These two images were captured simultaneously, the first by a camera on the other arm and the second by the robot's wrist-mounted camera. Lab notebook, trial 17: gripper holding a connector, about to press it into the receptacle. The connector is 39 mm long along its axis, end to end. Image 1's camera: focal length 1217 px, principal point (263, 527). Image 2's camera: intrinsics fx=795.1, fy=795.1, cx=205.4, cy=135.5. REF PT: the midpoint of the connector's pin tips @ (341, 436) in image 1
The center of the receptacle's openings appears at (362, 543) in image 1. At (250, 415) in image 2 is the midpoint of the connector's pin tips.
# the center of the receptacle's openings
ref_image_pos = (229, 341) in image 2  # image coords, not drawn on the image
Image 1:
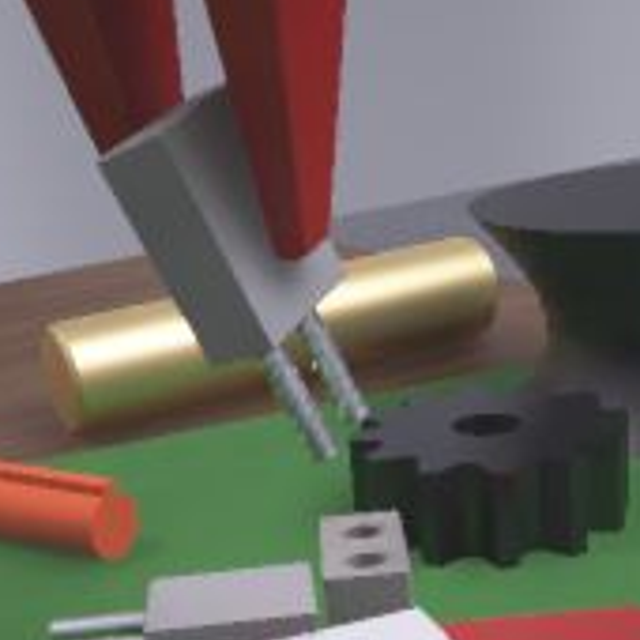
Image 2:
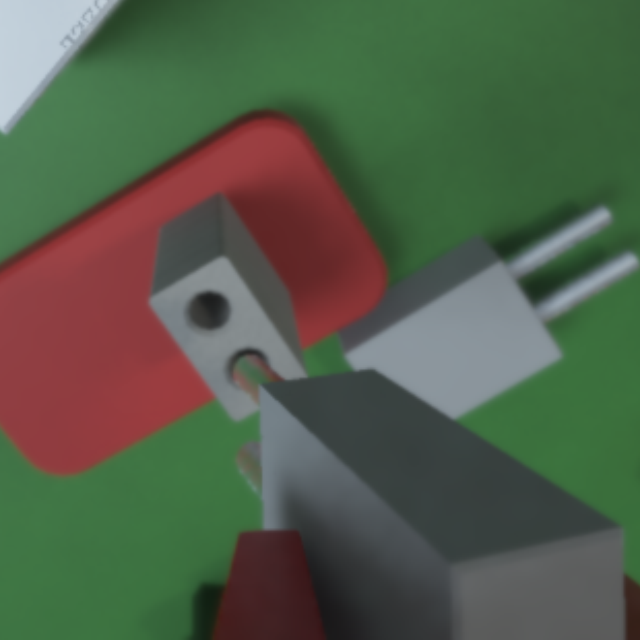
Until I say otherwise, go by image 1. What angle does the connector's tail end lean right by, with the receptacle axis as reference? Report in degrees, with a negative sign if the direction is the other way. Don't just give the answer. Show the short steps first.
Tip at (341, 436)
30 mm back along its center line: (215, 197)
If it were straight, that would be at (316, 163)
The difference has a component of 103.5 px left
At about 9.61 px/mm, that's 103.5 / 9.61 = 10.8 mm
Its tail end leans asin(10.8 / 30) = 21° that way, so its tip points right
So: -21
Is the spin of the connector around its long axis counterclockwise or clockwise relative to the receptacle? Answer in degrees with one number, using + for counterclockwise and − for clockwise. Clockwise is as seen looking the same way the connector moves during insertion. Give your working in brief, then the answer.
Across its tip, its midline runs from (331, 438) to (352, 434)
Matched to the receptacle, that would run from (329, 441) to (353, 430)
So it's rolled about 32° clockwise
So: -32
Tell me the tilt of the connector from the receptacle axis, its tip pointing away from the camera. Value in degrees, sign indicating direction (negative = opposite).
3
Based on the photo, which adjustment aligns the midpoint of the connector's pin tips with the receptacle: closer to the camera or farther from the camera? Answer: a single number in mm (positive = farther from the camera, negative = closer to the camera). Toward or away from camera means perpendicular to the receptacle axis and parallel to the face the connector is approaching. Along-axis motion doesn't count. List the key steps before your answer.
Image 1: tip at (341, 436), receptacle at (362, 543)
Image 2: tip at (250, 415), receptacle at (229, 341)
Let g be the gap along the axis, d the offset away from image 1's camera, and s the offset to the right in image 1
s ≈ -1.3 mm
In image 1 it looks 12.3 mm out along the axis: 0.91 g + 0.41 d = 12.3
In image 2 it looks 6.6 mm out along the axis: 0.5 g + 0.77 d + 0.4 s = 6.6
Solving: g = 13.2 mm, d = 0.7 mm
So: -0.7
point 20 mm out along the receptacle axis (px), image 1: (348, 378)
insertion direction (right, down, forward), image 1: [0.11, 0.92, 0.39]
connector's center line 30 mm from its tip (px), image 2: (432, 611)
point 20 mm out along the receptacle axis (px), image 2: (237, 465)
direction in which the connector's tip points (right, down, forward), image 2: [-0.28, -0.03, 0.96]
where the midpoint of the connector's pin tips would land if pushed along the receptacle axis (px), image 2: (243, 341)
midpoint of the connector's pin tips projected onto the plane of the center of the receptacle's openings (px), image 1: (351, 541)
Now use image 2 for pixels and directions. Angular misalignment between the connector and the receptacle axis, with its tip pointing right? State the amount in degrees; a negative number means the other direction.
-17
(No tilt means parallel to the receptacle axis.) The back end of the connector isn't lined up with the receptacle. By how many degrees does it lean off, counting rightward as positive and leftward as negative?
+17°
